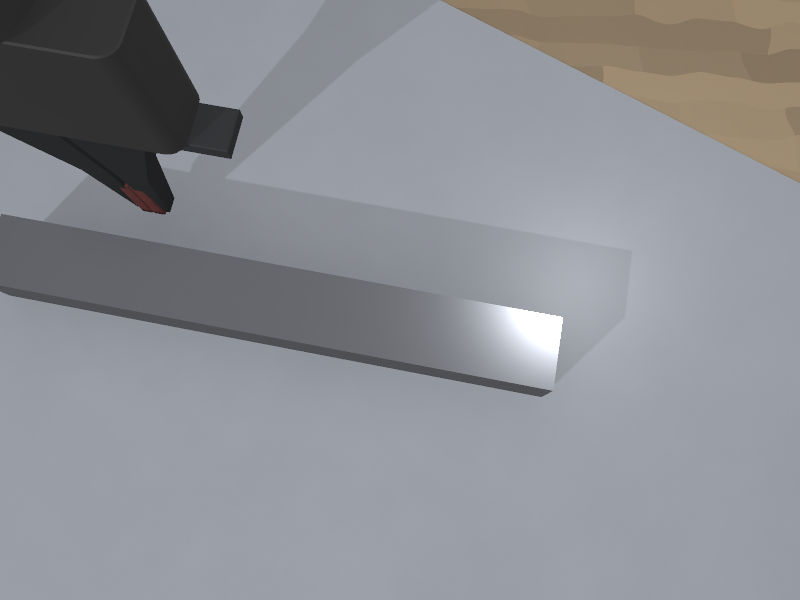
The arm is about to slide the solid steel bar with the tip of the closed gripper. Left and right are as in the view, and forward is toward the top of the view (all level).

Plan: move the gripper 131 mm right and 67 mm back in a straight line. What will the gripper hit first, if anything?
The solid steel bar
